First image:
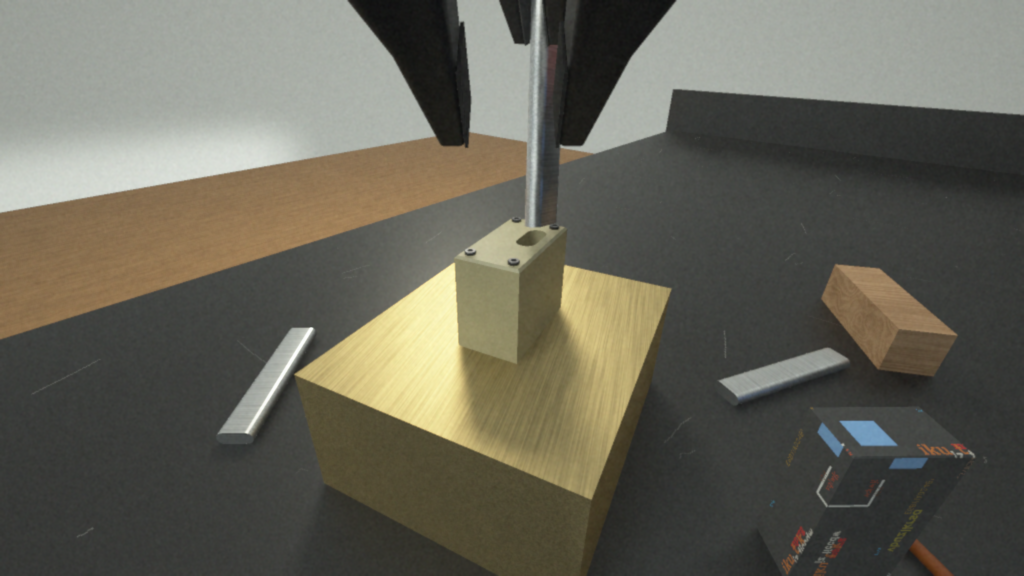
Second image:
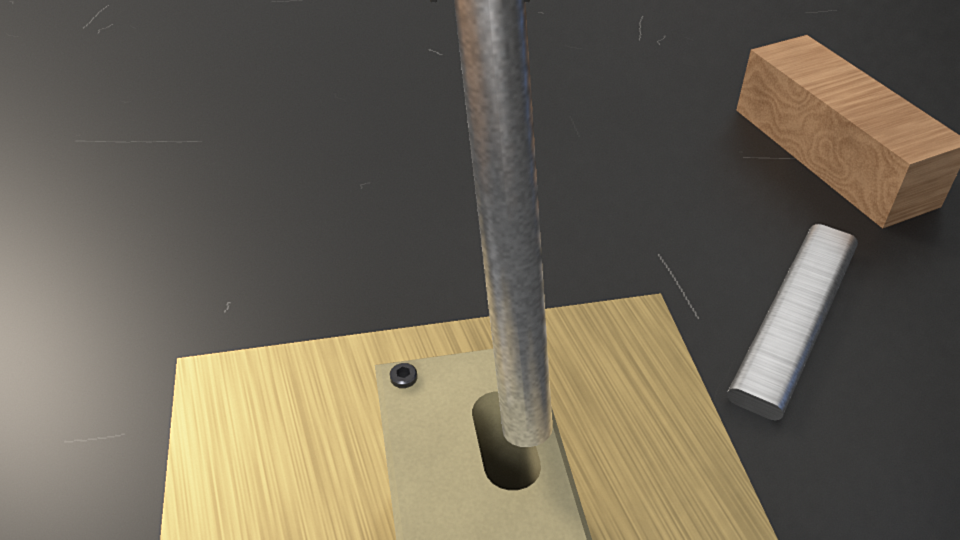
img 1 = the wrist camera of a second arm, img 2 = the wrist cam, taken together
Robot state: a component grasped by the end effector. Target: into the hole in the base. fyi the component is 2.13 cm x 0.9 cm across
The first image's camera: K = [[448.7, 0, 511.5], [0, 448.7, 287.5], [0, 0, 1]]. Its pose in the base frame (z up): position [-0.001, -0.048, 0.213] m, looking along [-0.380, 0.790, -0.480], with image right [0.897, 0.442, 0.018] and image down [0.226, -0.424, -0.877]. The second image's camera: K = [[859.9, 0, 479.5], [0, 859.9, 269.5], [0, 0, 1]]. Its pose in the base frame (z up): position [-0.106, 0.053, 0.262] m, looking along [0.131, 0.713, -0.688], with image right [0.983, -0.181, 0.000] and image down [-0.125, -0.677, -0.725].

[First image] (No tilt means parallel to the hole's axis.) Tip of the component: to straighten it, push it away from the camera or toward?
Away

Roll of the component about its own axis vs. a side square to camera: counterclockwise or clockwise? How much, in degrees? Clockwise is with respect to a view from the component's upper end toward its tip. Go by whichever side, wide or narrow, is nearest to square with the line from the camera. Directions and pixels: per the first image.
Clockwise, 33 degrees

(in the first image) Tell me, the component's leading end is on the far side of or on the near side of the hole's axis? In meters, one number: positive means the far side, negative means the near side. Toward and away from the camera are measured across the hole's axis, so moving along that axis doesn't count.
-0.0001

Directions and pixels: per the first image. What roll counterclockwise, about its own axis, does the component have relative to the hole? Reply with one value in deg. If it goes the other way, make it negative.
-10

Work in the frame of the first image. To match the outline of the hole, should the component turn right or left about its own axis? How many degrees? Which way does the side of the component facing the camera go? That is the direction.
Right, 10 degrees

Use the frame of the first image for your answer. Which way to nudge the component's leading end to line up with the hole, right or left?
Left

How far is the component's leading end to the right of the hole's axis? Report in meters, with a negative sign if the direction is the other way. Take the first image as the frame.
0.0044

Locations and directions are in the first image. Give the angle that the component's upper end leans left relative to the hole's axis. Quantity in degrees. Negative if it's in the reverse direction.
0
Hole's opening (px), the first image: (531, 237)
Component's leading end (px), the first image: (540, 223)
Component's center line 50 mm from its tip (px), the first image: (545, 116)
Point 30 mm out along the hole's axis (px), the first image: (533, 179)
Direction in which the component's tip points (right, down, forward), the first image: [-0.02, 0.94, 0.33]
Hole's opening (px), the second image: (505, 438)
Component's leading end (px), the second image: (526, 403)
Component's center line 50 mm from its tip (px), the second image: (505, 167)
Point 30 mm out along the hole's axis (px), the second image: (509, 331)
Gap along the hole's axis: 0.0077 m
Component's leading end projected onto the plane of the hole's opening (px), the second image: (524, 428)
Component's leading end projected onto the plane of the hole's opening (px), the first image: (540, 238)
